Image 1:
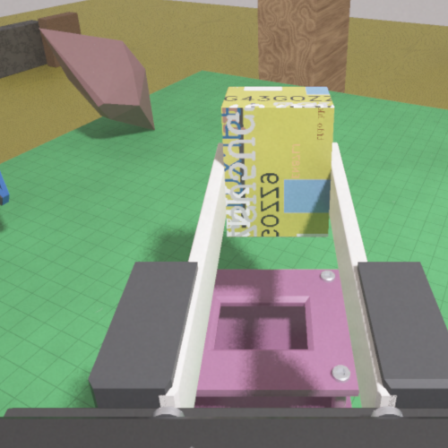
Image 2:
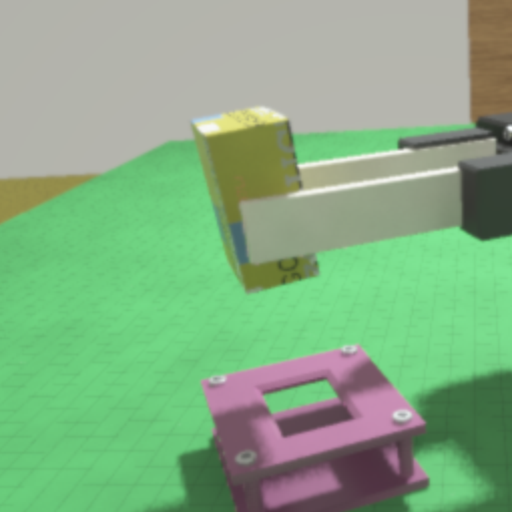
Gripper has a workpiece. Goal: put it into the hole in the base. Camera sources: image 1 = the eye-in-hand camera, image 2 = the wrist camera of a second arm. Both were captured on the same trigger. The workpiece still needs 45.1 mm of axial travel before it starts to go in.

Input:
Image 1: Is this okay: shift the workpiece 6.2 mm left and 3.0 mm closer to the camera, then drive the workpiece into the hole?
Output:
Not yet. Tilt the workpiece's upper end 4.0° closer to the camera, pivoting on its leading end. Then make that move, and guide it straight in.
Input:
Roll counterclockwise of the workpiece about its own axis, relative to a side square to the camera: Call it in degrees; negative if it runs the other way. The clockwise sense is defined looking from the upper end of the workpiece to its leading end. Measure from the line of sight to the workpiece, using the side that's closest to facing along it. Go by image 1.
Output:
0.0
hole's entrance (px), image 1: x=261, y=321
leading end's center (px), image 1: x=277, y=219
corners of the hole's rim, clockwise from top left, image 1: x=220, y=299, x=305, y=299, x=308, y=346, x=213, y=346
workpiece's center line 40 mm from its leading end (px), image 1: x=277, y=110
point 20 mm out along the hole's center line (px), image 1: x=261, y=281
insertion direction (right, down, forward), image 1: [0.00, 0.89, 0.45]
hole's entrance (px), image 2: x=305, y=400
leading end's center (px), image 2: x=271, y=268
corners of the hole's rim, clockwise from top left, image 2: x=260, y=387, x=325, y=371, x=355, y=415, x=282, y=434
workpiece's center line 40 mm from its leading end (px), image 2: x=240, y=137
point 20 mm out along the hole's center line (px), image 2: x=297, y=346
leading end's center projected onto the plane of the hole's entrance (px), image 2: x=292, y=395
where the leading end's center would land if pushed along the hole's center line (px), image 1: x=277, y=315
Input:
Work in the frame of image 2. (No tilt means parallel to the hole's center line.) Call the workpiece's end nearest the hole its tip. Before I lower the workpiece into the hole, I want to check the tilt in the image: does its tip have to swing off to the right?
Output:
No
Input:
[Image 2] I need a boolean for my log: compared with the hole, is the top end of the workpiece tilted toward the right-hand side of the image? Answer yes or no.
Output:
no
